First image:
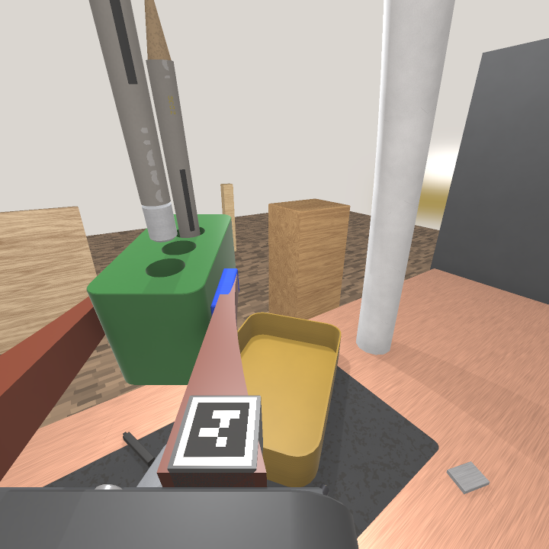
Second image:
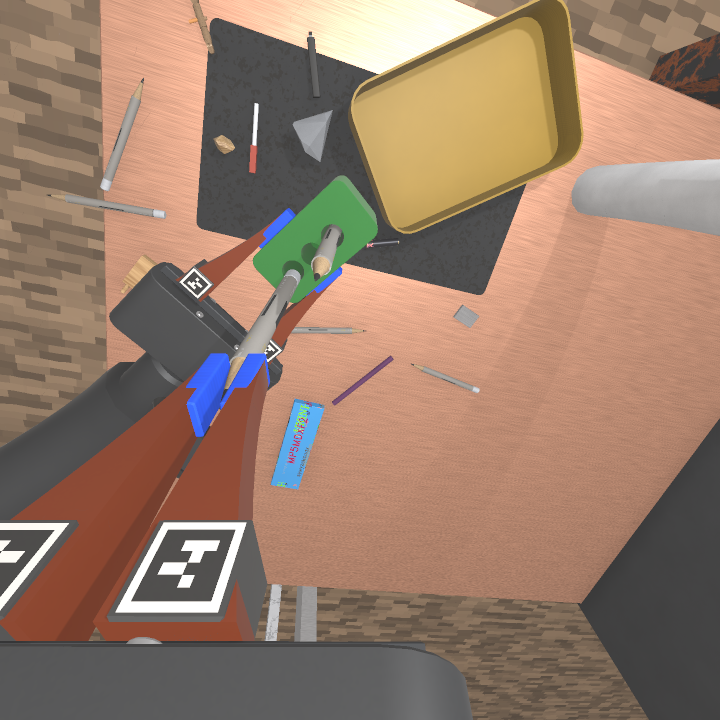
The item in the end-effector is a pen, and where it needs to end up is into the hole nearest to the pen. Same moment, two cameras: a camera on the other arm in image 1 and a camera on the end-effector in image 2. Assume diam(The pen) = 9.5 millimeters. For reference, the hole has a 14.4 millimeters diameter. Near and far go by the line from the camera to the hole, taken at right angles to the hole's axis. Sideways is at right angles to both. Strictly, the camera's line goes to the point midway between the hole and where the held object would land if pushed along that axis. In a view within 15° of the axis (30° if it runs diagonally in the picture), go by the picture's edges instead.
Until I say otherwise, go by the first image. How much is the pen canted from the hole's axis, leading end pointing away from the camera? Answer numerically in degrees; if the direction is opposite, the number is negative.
0

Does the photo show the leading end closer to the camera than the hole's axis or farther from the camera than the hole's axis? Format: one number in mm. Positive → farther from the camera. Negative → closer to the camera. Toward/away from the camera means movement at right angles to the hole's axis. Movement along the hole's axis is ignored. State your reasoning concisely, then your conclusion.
The first image: leading end at (164, 237), hole at (165, 267)
The second image: leading end at (293, 276), hole at (293, 271)
Let g be the gap along the axis, d the offset away from the first image's camera, and s the offset to the right in the first image
s ≈ 1.8 mm
In the first image it looks 10.5 mm out along the axis: 0.89 g + 0.46 d = 10.5
In the second image it looks 2.6 mm out along the axis: 0.33 g - 0.93 d - 0.13 s = 2.6
Solving: g = 11.3 mm, d = 1.0 mm
Answer: 1.0
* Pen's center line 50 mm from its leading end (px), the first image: (125, 67)
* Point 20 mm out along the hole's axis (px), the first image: (153, 216)
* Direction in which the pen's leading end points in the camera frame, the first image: [0.00, 0.85, 0.52]
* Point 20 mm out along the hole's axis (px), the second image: (287, 280)
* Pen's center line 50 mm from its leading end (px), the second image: (276, 306)
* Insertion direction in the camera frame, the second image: [0.00, -0.50, 0.87]
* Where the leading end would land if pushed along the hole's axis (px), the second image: (296, 271)
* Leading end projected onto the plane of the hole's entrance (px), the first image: (170, 265)

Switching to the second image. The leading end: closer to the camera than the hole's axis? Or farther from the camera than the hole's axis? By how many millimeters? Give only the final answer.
Closer, 1.2 mm

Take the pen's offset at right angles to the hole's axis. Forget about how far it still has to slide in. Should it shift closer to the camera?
No
